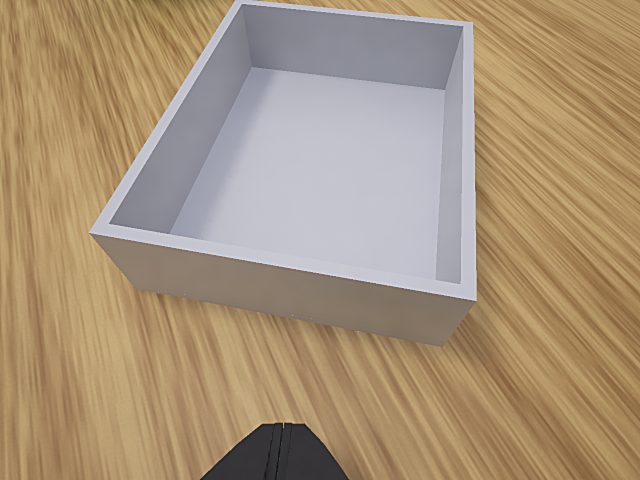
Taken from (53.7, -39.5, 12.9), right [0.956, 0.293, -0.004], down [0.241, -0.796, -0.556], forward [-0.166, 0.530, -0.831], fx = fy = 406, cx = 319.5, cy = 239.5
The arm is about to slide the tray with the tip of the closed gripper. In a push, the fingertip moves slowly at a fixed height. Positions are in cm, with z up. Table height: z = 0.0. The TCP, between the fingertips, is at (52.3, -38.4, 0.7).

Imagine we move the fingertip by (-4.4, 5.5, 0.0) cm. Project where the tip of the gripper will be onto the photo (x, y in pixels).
(221, 244)

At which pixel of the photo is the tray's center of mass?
(321, 153)

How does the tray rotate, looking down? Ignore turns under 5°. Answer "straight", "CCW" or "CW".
CW
